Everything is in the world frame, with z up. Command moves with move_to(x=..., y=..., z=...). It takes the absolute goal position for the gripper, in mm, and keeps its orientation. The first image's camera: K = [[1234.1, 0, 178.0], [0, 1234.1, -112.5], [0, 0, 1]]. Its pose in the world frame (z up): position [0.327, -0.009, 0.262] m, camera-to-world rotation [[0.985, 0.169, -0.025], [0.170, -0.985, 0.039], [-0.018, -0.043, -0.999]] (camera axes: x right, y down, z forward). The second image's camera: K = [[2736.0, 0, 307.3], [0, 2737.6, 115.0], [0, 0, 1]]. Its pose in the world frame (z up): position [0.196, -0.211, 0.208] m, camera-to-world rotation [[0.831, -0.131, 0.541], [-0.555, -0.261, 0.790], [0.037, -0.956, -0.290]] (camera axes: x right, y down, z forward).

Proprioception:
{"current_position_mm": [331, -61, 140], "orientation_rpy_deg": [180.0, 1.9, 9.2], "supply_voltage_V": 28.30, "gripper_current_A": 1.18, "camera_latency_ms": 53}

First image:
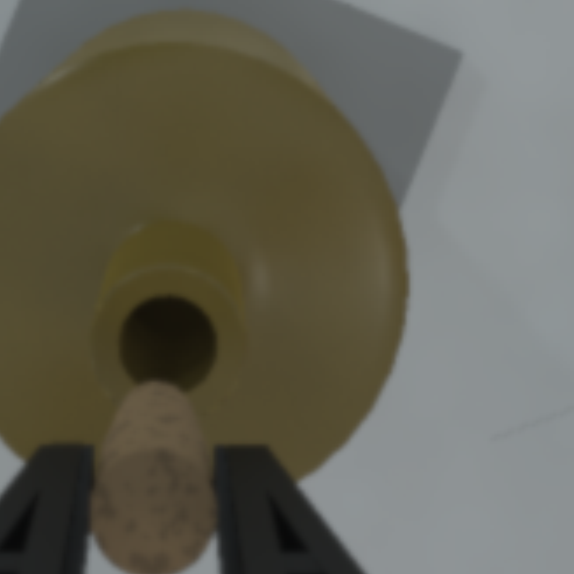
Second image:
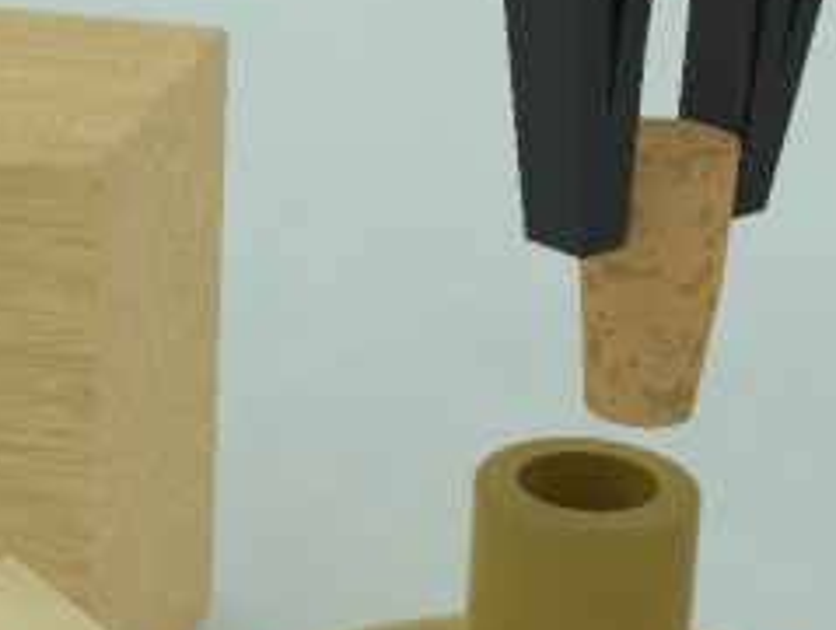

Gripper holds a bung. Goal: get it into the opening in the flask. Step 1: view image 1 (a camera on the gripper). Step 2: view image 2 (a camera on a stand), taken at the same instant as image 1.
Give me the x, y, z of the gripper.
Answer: [331, -61, 140]

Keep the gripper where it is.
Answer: move_to(x=331, y=-61, z=140)
